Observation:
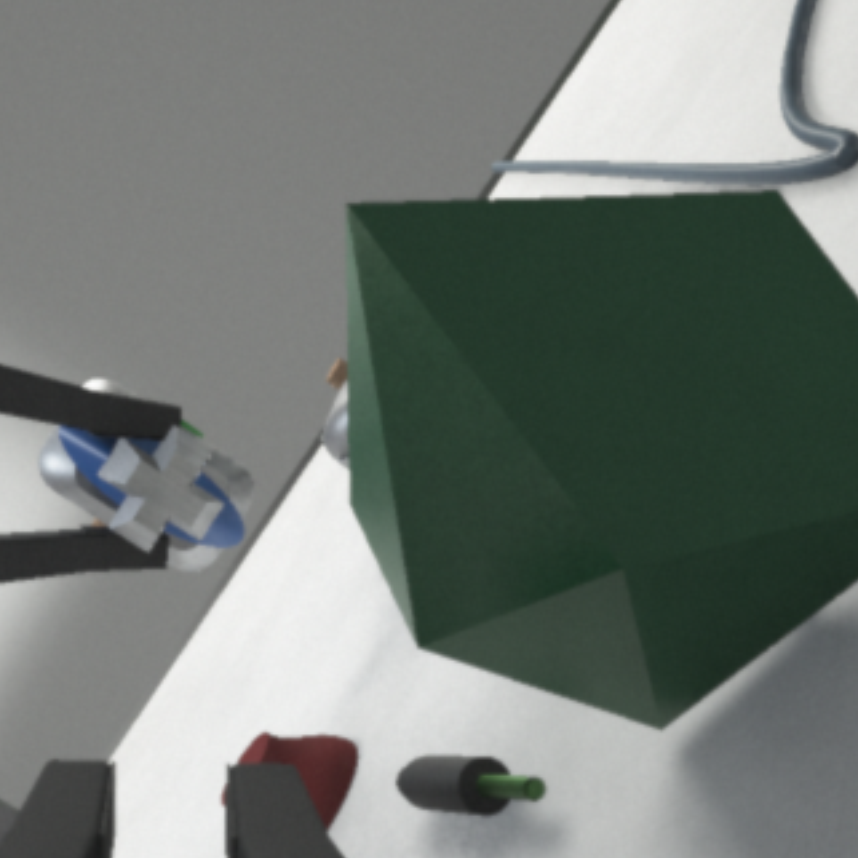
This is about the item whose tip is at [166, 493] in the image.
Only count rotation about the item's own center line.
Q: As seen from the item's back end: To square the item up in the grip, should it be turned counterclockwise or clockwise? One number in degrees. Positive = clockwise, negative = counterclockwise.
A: +28
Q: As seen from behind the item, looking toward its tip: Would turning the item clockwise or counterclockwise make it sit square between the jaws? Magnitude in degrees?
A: 28 degrees clockwise
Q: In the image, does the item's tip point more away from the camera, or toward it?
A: Toward
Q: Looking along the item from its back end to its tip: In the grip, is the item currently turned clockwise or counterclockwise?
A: Counterclockwise
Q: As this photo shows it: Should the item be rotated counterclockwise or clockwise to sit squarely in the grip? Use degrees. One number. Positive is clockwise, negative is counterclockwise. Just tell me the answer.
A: -28
